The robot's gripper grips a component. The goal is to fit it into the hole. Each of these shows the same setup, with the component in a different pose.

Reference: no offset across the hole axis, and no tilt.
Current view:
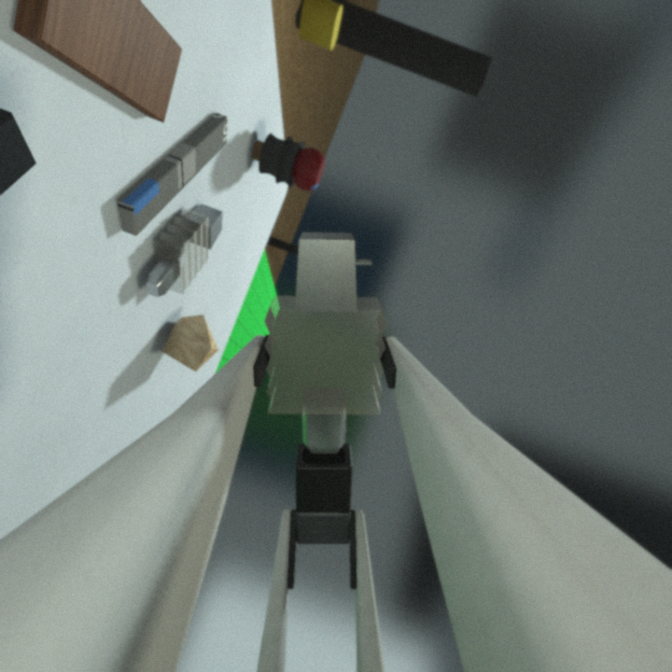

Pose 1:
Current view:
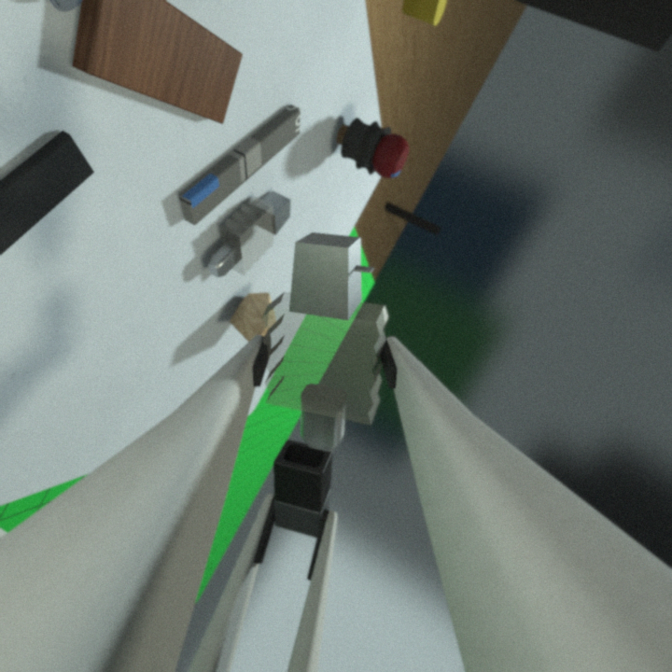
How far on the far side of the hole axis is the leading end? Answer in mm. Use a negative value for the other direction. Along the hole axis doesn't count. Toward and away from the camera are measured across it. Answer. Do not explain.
-5.7

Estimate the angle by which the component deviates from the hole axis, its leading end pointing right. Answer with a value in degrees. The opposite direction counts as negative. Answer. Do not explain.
1

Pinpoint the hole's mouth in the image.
(303, 455)

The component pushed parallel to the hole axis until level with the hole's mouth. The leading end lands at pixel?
(321, 467)

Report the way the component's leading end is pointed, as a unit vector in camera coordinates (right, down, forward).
[-0.04, 0.90, 0.43]

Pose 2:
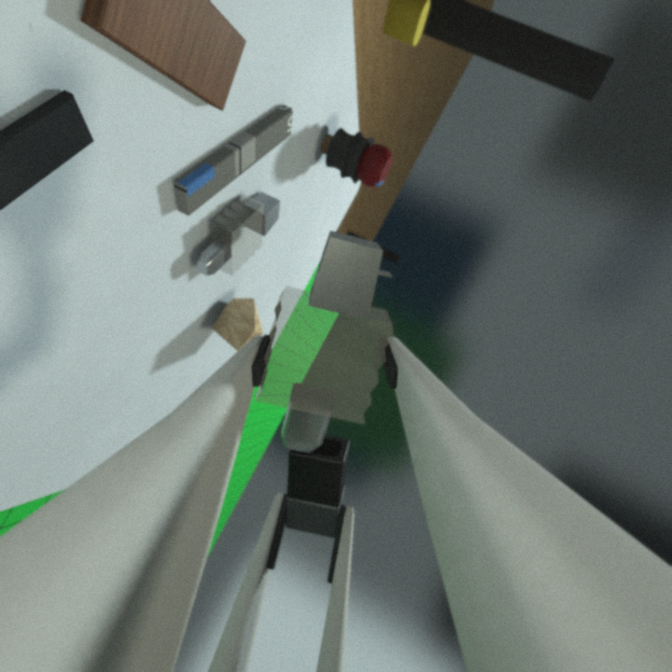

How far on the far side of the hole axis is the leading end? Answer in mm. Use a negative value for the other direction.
-1.8

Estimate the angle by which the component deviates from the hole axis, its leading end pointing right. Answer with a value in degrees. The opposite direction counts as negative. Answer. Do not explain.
-10

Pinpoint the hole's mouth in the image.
(320, 445)

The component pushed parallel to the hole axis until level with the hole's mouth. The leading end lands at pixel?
(299, 447)

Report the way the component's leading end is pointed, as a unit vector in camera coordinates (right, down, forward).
[-0.25, 0.90, 0.35]

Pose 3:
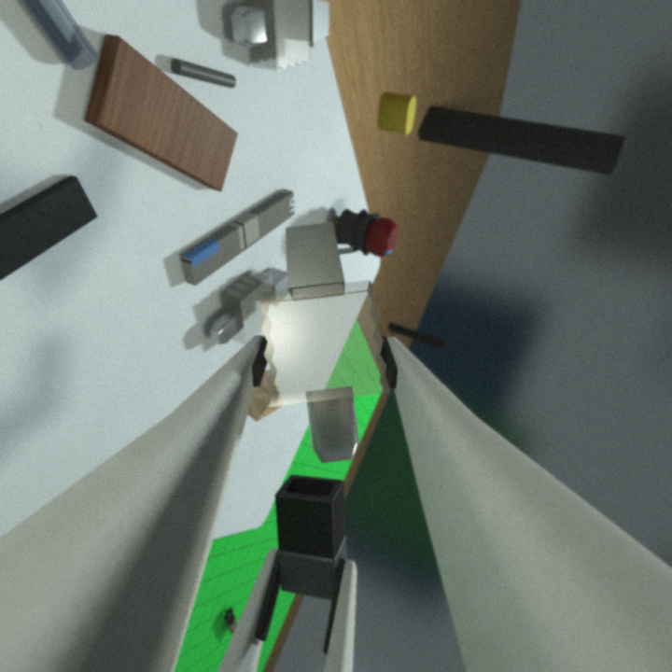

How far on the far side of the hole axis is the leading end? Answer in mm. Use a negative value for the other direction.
-7.4

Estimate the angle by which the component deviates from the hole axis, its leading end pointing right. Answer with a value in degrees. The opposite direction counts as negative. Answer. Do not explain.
4

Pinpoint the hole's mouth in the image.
(310, 486)

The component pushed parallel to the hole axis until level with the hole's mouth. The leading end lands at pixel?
(339, 498)

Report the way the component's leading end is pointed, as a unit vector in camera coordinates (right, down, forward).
[0.12, 0.98, -0.15]

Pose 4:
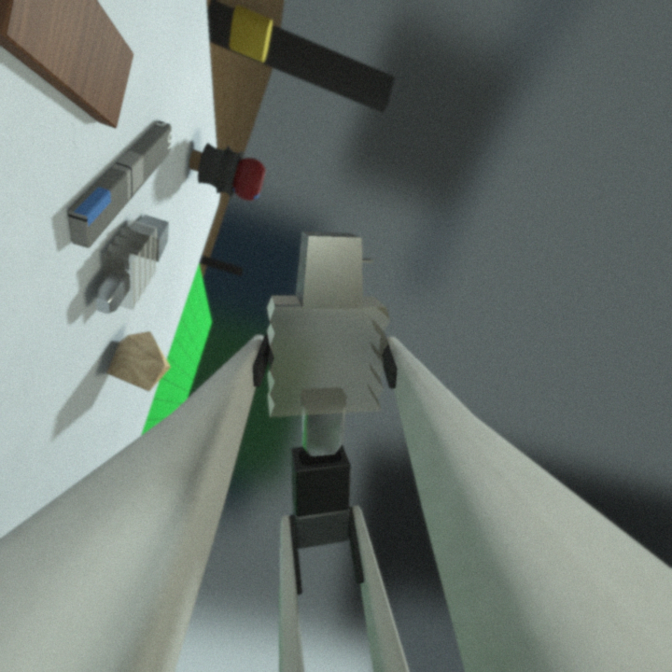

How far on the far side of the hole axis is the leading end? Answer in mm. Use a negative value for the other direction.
-2.9

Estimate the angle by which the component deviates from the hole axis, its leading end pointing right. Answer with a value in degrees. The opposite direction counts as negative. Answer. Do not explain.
-2

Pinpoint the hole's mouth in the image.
(320, 455)

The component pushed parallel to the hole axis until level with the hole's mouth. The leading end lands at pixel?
(321, 461)

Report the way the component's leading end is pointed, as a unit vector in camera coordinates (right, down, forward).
[-0.05, 0.95, 0.32]

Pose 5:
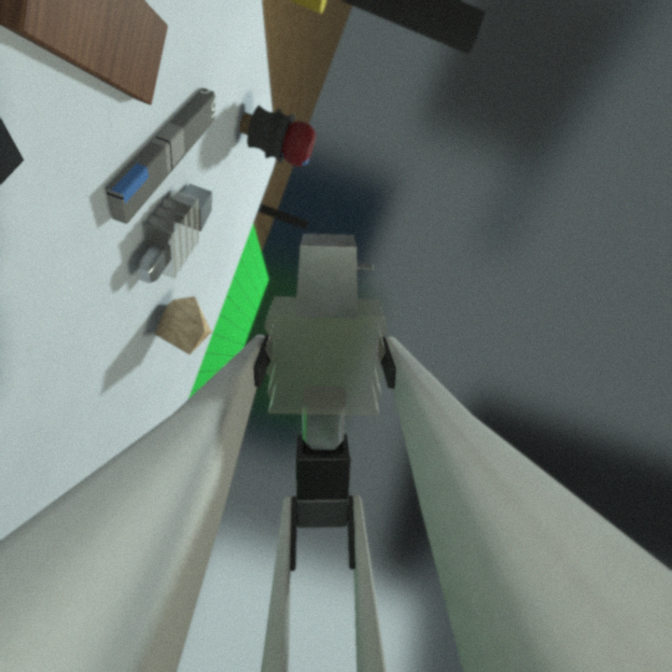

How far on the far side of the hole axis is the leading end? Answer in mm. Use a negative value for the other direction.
-2.1

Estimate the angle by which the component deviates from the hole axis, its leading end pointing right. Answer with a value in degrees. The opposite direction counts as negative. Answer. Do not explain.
0

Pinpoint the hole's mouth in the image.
(323, 446)

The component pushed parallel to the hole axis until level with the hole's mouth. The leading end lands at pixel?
(322, 450)

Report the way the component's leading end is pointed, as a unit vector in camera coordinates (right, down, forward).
[-0.03, 0.90, 0.44]

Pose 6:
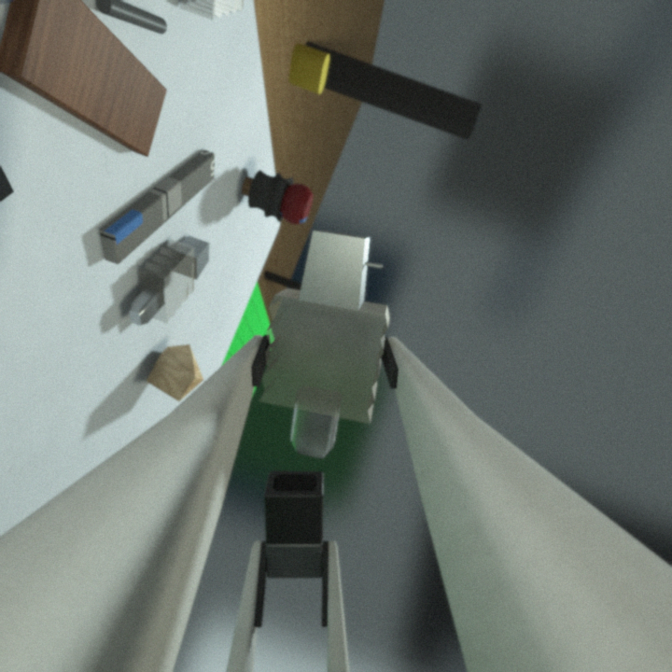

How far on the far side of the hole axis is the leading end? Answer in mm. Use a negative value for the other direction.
1.8

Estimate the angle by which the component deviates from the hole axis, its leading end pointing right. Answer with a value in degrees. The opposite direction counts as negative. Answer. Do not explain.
-7

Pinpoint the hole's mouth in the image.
(295, 482)

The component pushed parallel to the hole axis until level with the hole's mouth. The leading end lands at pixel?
(311, 478)

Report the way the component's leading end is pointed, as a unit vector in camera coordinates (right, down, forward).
[-0.14, 0.95, 0.27]
